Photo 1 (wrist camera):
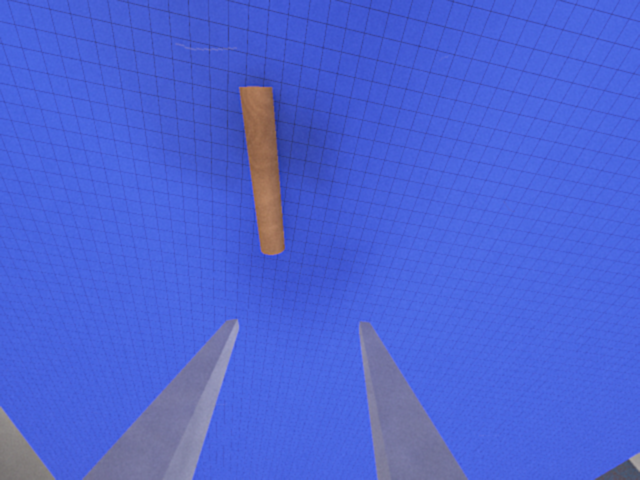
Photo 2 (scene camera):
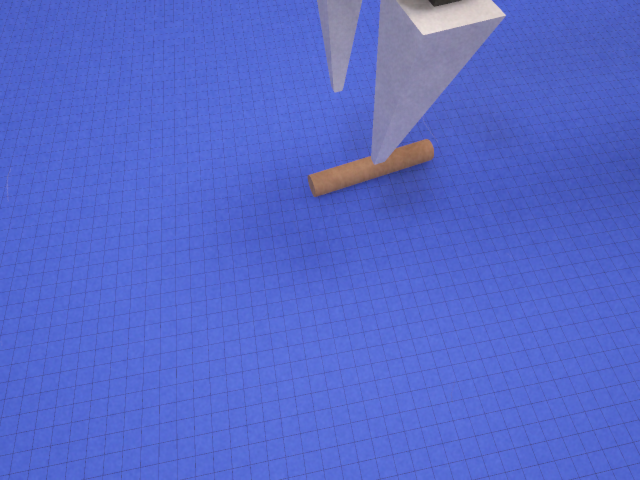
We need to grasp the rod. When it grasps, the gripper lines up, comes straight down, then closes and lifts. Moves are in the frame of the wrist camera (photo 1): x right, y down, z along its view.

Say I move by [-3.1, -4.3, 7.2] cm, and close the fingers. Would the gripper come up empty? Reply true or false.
true

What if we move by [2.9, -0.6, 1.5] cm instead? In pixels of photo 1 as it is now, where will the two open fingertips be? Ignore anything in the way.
[302, 302] and [409, 304]

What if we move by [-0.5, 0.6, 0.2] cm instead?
[229, 333] and [348, 335]
